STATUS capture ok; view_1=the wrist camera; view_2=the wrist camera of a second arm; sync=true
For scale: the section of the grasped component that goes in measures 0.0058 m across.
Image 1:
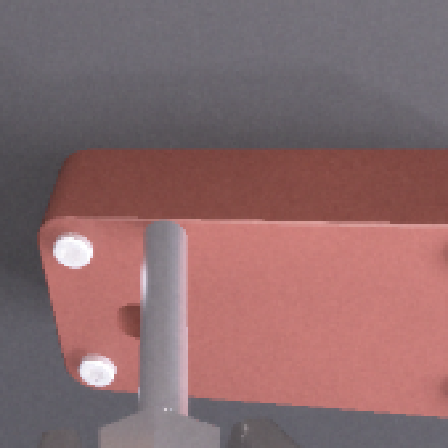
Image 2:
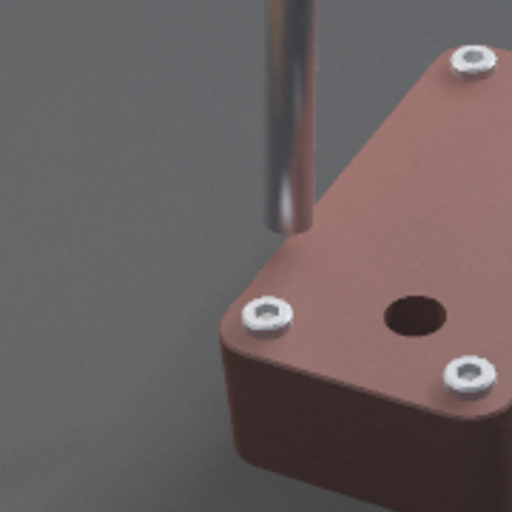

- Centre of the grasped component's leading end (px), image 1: (164, 236)
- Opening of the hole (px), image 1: (138, 321)
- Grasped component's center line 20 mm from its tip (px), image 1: (163, 342)
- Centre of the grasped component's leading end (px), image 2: (288, 221)
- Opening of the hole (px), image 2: (415, 316)
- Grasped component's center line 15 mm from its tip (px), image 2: (289, 101)
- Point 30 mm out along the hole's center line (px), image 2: (402, 81)
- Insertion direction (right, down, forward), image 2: [0.03, 0.63, 0.77]
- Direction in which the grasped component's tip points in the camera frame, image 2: [-0.06, 0.70, 0.71]
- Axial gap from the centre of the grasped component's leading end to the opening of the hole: 2.6 mm
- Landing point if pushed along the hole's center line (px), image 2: (290, 239)
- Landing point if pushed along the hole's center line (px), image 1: (167, 224)
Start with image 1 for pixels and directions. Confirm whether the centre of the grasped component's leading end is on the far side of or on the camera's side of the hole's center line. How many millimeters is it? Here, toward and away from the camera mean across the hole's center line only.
Camera's side, 20.3 mm
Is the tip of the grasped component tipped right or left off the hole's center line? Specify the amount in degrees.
Left, 8°
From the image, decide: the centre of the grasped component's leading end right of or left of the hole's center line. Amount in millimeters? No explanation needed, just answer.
Right, 1.0 mm
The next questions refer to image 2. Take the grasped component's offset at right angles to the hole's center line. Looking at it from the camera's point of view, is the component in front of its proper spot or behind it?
behind
